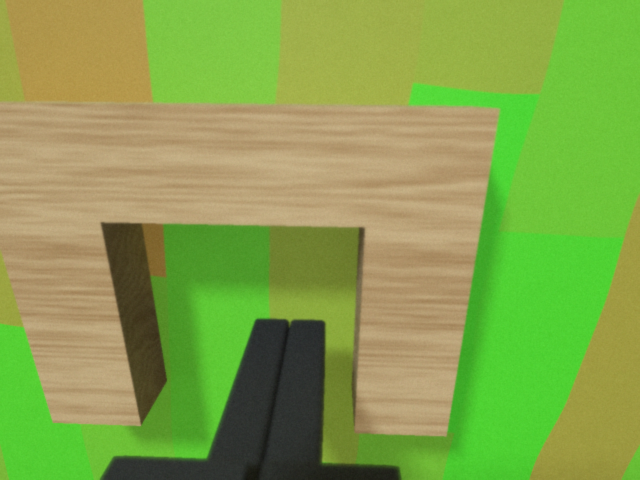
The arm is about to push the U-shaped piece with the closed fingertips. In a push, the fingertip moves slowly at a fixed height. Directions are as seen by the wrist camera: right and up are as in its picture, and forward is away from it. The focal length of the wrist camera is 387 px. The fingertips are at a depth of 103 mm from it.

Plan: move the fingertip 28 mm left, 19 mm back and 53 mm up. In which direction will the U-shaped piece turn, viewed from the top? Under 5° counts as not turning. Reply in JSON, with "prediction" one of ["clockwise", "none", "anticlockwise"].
{"prediction": "none"}

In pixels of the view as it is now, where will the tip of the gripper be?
[156, 127]
